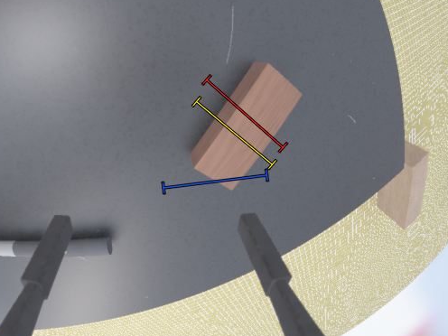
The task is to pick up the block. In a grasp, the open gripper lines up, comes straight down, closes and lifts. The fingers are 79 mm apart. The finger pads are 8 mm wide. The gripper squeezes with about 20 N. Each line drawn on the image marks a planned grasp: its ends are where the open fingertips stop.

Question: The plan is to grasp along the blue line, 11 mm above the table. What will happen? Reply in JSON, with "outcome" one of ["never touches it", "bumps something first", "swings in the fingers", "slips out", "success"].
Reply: {"outcome": "slips out"}
